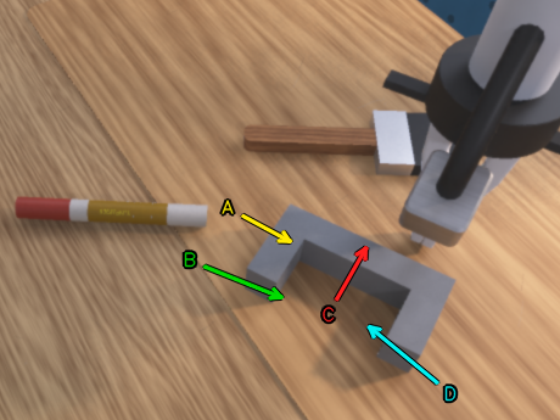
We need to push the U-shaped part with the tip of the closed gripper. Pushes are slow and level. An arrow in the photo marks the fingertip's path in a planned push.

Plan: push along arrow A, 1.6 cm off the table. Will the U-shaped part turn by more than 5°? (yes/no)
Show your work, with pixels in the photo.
The push goes from [243, 216] to [289, 241].
In the photo, it goes mostly right.
The center of mass is at [351, 276].
The push's line passes through the center of mass.
Pushing right, through the center of mass, slides it with almost no turn.
Answer: no
